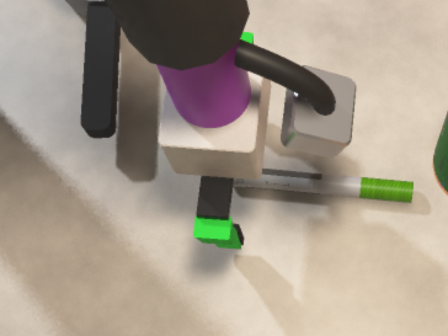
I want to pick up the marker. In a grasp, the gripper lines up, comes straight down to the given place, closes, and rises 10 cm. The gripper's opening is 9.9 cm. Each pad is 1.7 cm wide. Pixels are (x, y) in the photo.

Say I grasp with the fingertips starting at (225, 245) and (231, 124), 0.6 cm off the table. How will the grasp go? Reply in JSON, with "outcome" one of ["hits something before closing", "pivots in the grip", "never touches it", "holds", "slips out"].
{"outcome": "holds"}
